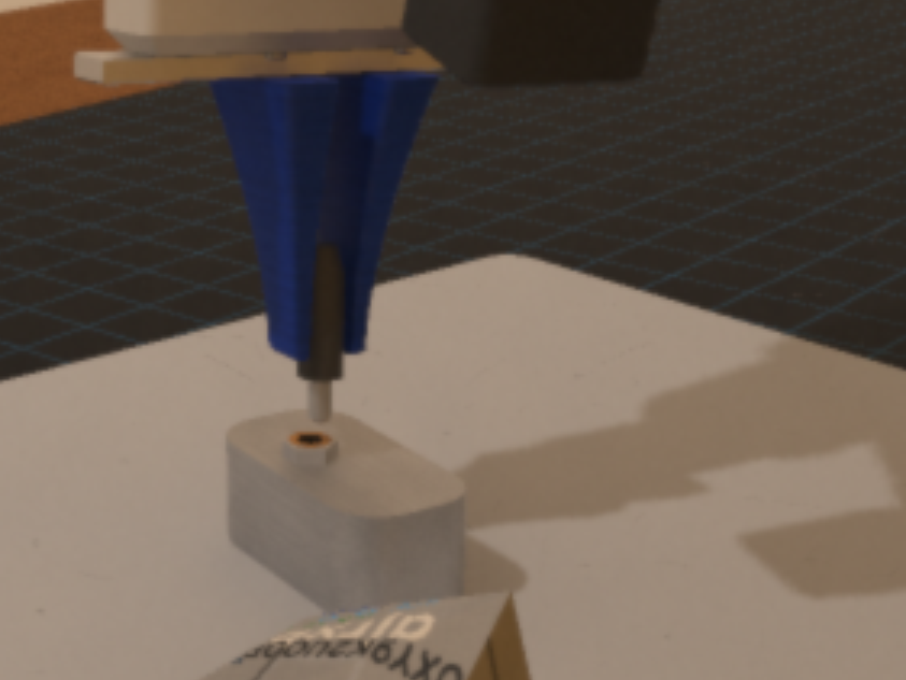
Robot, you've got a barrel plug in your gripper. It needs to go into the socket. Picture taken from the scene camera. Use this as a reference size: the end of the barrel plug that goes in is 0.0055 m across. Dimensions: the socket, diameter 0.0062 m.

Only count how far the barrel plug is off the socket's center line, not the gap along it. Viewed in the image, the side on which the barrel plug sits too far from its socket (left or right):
Right
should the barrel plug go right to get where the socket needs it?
no
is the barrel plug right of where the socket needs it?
yes
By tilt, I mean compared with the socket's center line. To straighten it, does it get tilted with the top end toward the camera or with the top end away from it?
Top toward
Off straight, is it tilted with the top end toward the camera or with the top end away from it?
Top away
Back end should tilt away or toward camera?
toward
